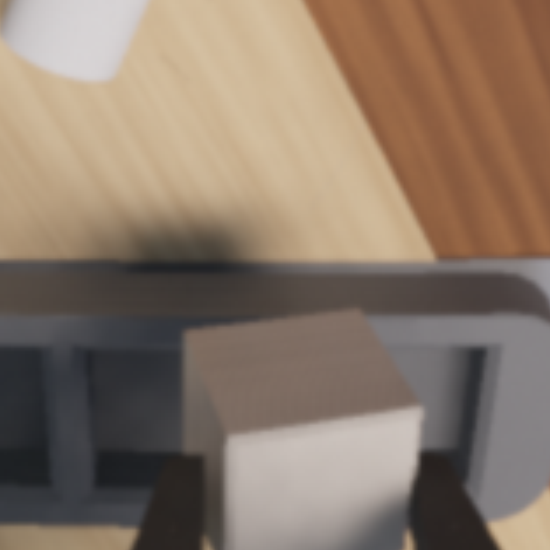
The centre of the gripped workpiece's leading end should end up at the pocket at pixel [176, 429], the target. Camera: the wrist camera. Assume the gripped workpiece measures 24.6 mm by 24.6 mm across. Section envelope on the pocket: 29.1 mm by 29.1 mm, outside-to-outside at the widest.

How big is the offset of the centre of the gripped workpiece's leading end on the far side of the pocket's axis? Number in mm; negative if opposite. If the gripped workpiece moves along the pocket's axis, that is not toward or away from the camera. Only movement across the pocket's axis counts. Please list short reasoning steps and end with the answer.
Leading end at (268, 390), pocket at (176, 429)
Gap along the axis ≈ 24.1 mm
Pushed straight in, it lands at (261, 301)
Its miss has a component of 125.9 px nearer to the camera
Scale that way ≈ 5.15 px/mm
Offset = 125.9 / 5.15 = 24.4 mm
Answer: -24.4
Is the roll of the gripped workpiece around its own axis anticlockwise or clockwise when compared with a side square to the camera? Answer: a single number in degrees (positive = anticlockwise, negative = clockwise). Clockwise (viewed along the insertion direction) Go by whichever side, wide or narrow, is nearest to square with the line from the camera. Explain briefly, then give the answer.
Across its leading end, its midline runs from (188, 401) to (345, 379)
Square to the camera, that would run from (194, 425) to (341, 355)
So it's rolled about 22° clockwise
Answer: -22
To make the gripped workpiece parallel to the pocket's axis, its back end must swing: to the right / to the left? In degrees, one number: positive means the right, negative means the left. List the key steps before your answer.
Leading end at (268, 390)
20 mm back along its center line: (310, 478)
If it were straight, that would be at (275, 481)
The difference has a component of 36.0 px to the right
At about 7.89 px/mm, that's 36.0 / 7.89 = 4.6 mm
Its back end leans asin(4.6 / 20) = 13° that way, so its leading end points to the left
Answer: -13
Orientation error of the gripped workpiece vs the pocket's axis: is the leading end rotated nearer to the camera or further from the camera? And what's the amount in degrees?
0°
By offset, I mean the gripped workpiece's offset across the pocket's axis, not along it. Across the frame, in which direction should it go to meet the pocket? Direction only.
left
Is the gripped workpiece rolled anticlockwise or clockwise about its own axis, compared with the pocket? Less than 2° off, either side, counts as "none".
none
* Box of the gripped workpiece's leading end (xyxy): [188, 311, 350, 465]
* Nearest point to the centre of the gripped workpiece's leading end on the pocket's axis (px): (173, 524)
